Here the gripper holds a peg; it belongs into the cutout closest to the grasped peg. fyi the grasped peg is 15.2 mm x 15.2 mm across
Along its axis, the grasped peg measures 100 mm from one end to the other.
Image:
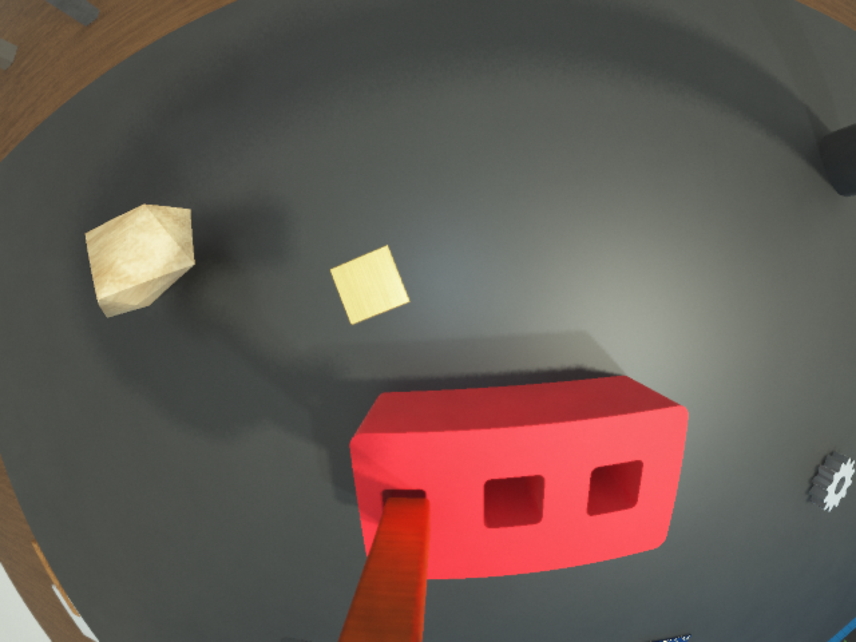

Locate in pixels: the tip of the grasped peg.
(408, 516)
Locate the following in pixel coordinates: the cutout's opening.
(404, 508)
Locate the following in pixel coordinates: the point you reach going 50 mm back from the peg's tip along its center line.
(391, 604)
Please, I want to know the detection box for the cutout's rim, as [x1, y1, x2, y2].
[381, 489, 428, 525]
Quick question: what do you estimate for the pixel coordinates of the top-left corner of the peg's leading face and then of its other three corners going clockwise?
(386, 496), (429, 497), (430, 534), (388, 533)
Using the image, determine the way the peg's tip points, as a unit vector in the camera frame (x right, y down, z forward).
[0.04, 0.05, 1.00]
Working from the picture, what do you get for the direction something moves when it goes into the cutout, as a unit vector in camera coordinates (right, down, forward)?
[0.05, -0.07, 1.00]
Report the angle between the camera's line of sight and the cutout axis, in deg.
34°
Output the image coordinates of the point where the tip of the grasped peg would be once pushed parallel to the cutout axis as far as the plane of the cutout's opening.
(408, 514)
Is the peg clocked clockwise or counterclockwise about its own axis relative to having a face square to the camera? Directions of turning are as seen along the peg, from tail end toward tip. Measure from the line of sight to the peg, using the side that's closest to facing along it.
counterclockwise
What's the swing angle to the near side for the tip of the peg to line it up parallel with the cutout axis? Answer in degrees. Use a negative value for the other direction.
7
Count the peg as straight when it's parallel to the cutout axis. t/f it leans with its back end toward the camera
true
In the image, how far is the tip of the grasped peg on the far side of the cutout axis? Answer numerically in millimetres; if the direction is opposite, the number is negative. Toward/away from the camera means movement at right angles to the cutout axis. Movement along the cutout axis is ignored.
2.4
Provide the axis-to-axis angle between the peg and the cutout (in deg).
7°
